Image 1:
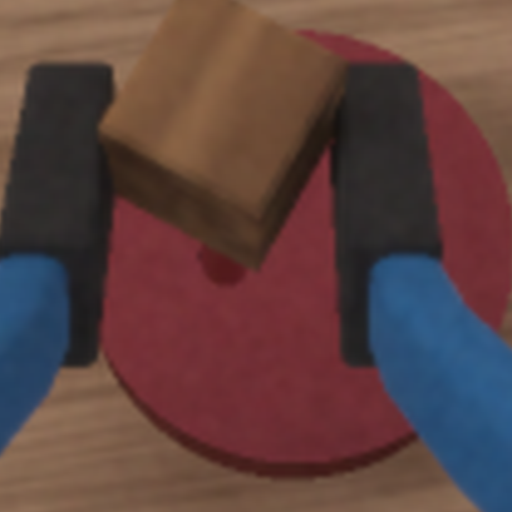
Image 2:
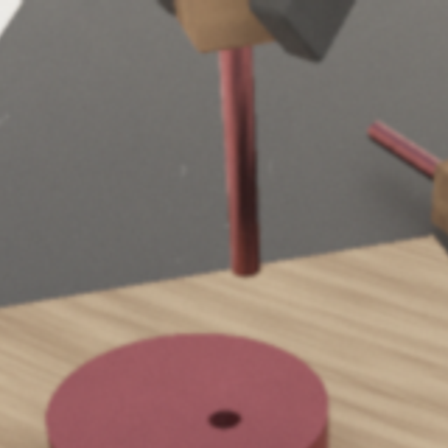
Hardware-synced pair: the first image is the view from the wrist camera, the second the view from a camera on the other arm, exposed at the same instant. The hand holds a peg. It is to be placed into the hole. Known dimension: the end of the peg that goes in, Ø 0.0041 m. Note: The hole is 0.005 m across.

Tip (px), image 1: (225, 263)
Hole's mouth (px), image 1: (226, 255)
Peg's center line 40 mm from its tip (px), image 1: (224, 125)
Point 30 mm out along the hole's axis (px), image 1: (222, 172)
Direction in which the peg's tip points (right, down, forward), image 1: [-0.01, 0.32, 0.95]
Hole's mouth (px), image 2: (224, 419)
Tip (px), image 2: (246, 270)
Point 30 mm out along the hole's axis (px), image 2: (214, 223)
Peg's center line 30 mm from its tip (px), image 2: (235, 40)
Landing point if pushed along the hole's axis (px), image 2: (251, 403)
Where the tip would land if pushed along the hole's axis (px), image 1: (228, 312)
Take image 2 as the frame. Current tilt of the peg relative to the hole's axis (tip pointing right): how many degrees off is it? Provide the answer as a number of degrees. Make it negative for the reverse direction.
1
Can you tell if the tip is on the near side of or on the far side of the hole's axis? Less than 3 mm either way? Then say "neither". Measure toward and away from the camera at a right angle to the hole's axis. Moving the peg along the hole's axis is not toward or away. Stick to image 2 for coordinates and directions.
Far side
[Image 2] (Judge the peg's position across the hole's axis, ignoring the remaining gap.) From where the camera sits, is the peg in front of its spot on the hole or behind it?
behind
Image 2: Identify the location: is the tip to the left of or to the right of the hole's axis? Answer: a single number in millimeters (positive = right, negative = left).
4
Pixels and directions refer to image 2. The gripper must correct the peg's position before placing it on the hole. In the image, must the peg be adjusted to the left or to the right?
To the left
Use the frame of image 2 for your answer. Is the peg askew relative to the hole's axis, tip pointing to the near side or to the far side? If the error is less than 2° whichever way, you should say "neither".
neither
